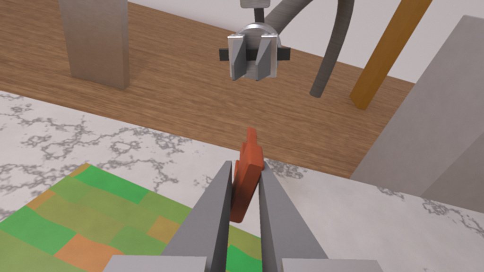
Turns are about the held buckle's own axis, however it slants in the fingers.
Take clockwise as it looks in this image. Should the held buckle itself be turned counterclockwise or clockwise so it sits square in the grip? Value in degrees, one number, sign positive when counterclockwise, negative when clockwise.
17
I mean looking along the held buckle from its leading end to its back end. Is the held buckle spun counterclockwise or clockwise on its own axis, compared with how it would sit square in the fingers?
Counterclockwise
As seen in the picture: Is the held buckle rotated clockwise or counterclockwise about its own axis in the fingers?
Clockwise
